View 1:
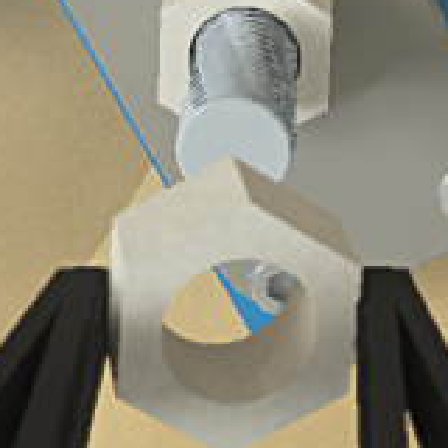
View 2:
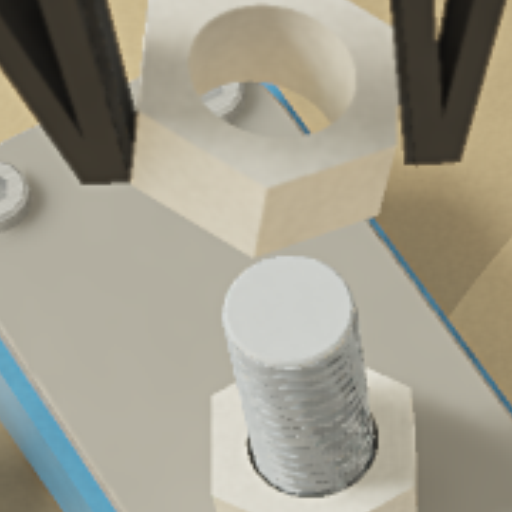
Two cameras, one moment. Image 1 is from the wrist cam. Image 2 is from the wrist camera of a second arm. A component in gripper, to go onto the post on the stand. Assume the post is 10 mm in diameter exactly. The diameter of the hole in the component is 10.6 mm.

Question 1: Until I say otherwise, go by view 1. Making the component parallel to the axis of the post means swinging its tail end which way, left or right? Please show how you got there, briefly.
Leading end at [220, 275]
10 mm back along its center line: [243, 343]
If it were straight, that would be at [212, 346]
The difference has a component of 29.6 px right
At about 15.09 px/mm, that's 29.6 / 15.09 = 2.0 mm
Its tail end leans asin(2.0 / 10) = 12° that way, so its leading end points left
=> Left
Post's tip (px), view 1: [234, 152]
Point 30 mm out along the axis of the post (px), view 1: [214, 334]
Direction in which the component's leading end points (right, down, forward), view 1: [-0.20, -0.21, 0.96]
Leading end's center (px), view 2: [259, 145]
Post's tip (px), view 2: [289, 308]
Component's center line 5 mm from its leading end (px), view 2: [267, 102]
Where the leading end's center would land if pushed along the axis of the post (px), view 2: [288, 308]
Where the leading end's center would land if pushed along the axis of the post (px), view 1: [234, 152]
